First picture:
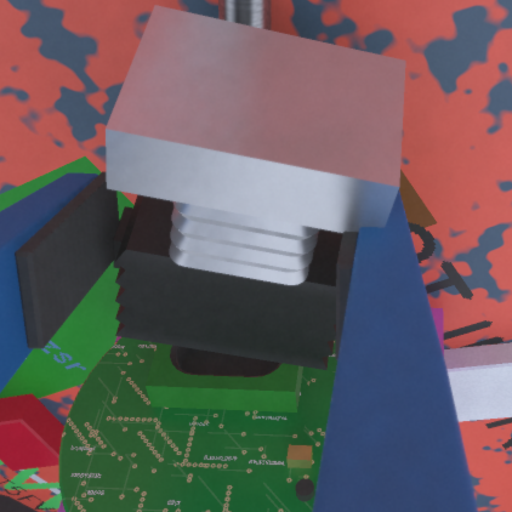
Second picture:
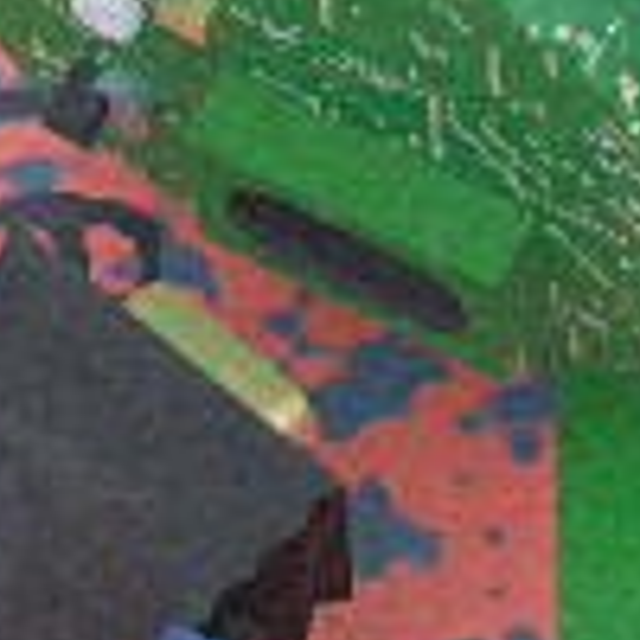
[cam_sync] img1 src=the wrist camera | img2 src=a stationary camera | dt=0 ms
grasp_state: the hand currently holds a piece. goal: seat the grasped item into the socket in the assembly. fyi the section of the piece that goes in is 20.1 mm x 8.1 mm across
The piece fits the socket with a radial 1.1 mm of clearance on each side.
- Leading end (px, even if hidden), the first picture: [229, 327]

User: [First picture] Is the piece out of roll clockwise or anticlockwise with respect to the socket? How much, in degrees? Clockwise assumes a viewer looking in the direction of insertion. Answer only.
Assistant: 0°
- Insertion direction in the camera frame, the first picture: [-0.02, 0.73, 0.68]
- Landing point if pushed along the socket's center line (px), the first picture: [236, 369]
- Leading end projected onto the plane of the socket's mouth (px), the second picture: [316, 225]
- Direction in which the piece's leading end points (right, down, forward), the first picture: [-0.24, 0.65, 0.73]
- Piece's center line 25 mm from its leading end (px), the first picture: [242, 249]
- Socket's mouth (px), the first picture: [228, 351]

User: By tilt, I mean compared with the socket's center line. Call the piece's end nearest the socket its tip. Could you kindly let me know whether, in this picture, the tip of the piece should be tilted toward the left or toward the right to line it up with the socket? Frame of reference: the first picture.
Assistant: The tip should be tilted toward the right.

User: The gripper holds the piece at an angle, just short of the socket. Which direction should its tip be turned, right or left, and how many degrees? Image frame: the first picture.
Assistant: Right, 10 degrees

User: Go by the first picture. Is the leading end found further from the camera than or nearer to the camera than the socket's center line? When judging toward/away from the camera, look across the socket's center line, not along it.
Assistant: Nearer

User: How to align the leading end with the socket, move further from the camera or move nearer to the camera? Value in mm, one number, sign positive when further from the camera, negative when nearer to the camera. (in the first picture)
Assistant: 4.9

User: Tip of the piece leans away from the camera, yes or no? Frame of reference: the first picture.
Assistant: Yes

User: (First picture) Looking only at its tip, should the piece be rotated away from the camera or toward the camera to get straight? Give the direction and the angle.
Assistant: Toward the camera, 9°
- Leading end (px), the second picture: [233, 356]
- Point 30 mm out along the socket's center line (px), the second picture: [165, 547]
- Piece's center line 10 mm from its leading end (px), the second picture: [151, 435]
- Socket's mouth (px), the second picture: [345, 261]

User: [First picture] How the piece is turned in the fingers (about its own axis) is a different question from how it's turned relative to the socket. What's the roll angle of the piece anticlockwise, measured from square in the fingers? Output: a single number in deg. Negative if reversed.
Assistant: -1

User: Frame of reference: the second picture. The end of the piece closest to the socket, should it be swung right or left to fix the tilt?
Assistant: It should be swung left.
